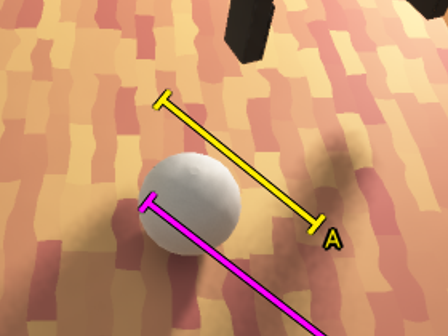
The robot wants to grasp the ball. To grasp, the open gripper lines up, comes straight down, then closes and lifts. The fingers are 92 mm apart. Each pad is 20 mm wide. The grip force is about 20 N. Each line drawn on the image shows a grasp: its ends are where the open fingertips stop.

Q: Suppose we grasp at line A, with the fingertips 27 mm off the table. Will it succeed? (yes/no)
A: no
